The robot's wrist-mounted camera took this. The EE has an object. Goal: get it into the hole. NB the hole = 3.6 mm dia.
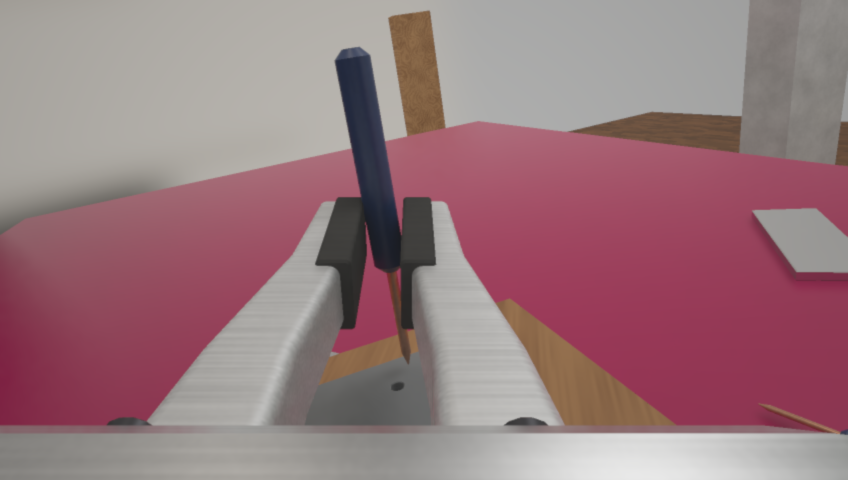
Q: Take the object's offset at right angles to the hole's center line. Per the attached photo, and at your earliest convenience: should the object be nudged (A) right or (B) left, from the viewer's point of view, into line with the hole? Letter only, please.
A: B

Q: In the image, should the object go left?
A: Yes

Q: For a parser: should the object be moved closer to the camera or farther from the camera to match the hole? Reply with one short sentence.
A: It should be moved closer to the camera.
